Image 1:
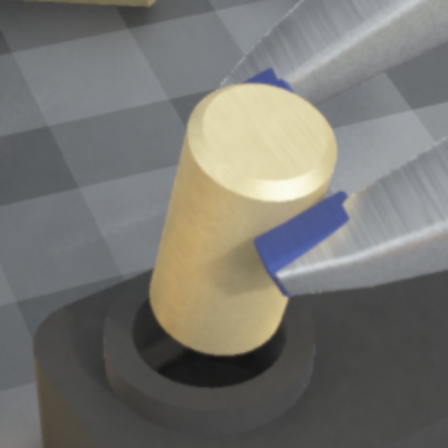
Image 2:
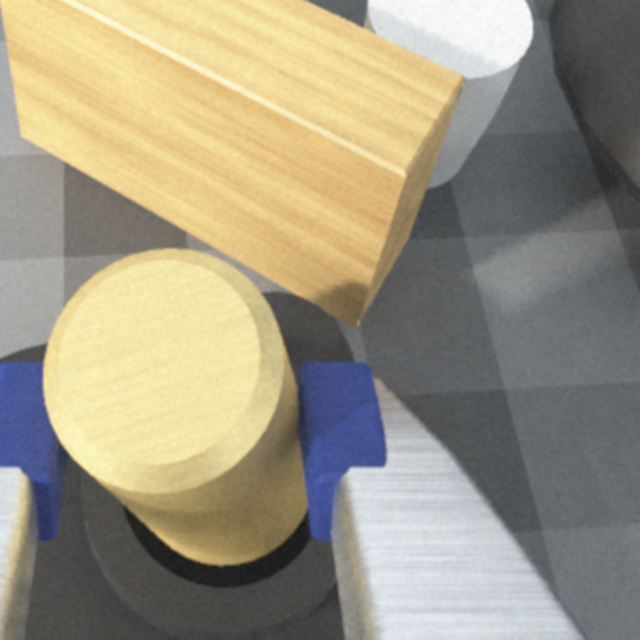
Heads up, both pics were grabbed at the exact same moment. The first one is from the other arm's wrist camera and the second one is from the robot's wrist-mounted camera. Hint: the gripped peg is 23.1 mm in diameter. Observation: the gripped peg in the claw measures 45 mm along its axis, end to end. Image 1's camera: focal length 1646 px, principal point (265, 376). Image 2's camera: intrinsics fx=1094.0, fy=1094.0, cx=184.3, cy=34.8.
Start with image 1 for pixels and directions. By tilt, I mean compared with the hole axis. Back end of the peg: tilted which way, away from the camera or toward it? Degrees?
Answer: Toward the camera, 9°

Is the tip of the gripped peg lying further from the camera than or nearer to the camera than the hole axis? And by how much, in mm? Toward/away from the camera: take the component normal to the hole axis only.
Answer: further, 0.5 mm

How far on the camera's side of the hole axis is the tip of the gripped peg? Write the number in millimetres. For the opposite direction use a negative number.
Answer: -0.5

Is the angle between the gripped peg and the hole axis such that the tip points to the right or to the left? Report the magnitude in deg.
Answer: left, 9 deg

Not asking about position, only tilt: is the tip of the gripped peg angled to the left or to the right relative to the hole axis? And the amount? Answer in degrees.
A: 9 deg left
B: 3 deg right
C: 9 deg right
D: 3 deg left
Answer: A

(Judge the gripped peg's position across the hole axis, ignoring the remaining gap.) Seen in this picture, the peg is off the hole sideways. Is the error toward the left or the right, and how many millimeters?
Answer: Toward the right, 0.8 mm

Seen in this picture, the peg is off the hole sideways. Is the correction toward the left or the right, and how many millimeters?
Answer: Toward the left, 0.8 mm
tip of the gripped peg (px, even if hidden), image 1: (214, 305)
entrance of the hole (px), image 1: (209, 330)
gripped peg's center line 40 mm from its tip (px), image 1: (258, 154)
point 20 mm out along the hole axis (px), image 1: (210, 246)
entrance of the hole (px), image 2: (222, 475)
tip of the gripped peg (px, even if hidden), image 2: (226, 467)
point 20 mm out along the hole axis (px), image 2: (230, 418)
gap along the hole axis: 5.7 mm
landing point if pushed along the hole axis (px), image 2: (223, 482)
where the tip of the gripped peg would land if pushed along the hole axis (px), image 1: (214, 328)

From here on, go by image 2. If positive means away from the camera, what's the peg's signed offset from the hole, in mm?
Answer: -0.8 mm

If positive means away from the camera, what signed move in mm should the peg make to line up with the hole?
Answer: +0.8 mm
